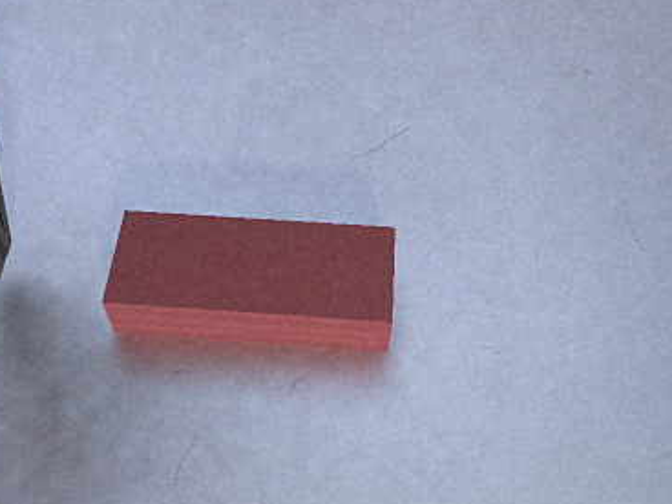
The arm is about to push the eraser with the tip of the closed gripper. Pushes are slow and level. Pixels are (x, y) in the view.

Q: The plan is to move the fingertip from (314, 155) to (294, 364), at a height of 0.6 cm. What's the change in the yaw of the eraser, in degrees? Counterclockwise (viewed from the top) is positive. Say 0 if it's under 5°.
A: -56

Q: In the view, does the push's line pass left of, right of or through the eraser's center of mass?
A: Right of it

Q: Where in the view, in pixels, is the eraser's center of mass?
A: (254, 280)
